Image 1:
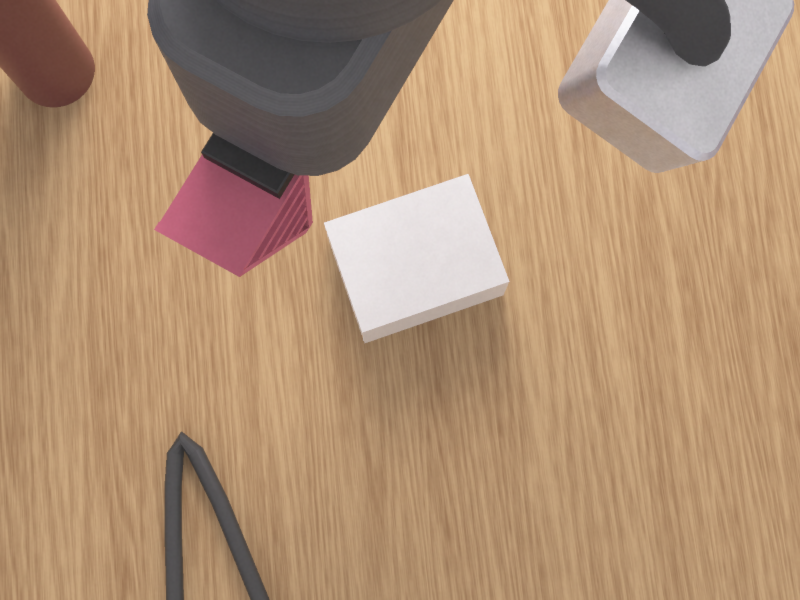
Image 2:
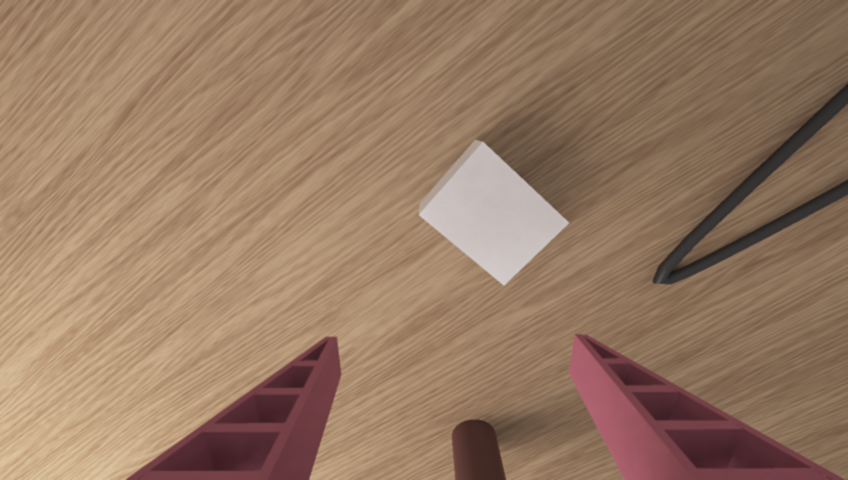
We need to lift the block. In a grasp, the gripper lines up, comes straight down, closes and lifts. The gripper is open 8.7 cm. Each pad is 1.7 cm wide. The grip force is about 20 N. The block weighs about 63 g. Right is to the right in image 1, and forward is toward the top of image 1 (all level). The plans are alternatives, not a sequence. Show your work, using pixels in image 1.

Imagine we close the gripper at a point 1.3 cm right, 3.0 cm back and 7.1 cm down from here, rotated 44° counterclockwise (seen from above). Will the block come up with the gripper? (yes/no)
Open fingertips: (366, 141) and (423, 345)
Their height above the table: 1.0 cm
Way in: clear.
The fingers overlap it by 1.6 cm from their tips.
Width at the pads: 4.5 cm
Once gripped, the pads press on it head-on.
Weight: about 63 g
Center of mass: (415, 259), 0.6 cm horizontally from the middle of where it's gripped
The pads can hold that.
Answer: yes

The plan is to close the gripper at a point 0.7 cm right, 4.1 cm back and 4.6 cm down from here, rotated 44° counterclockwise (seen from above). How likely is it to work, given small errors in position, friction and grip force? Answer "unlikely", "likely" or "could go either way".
Open fingertips: (348, 145) and (408, 362)
Their height above the table: 3.4 cm
Way in: clear.
Between the pads: nothing. They close 0.8 cm short of it.
Answer: unlikely

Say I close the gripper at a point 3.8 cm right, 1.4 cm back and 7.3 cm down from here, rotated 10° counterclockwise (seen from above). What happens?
Open fingertips: (421, 302) and (491, 107)
Their height above the table: 0.7 cm
Way in: a finger hits the block at (396, 296).
Answer: A finger hits the block on the way in.

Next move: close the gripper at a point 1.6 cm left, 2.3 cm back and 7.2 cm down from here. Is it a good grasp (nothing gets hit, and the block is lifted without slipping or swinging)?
Open fingertips: (266, 317) and (374, 134)
Their height above the table: 0.8 cm
Way in: clear.
The fingers overlap it by 1.7 cm from their tips.
They only catch its edge, so the first finger pushes it aside.
Answer: No

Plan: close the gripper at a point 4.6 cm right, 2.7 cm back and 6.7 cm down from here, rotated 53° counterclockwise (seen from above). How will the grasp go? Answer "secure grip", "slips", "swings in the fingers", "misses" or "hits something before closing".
Open fingertips: (434, 134) and (525, 328)
Their height above the table: 1.4 cm
Way in: clear.
The fingers overlap it by 1.2 cm from their tips.
Width at the pads: 4.5 cm
Once gripped, the pads press on it head-on.
Weight: about 63 g
Center of mass: (415, 259), 2.7 cm horizontally from the middle of where it's gripped
The pads can hold that.
Answer: secure grip

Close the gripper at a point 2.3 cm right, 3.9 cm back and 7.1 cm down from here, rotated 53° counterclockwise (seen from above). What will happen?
Open fingertips: (377, 167) and (465, 362)
Their height above the table: 0.9 cm
Way in: clear.
The fingers overlap it by 1.6 cm from their tips.
Width at the pads: 4.6 cm
Once gripped, the pads press on it head-on.
Weight: about 63 g
Center of mass: (415, 259), 0.2 cm horizontally from the middle of where it's gripped
The pads can hold that.
Answer: It's held firmly, and lifts cleanly.
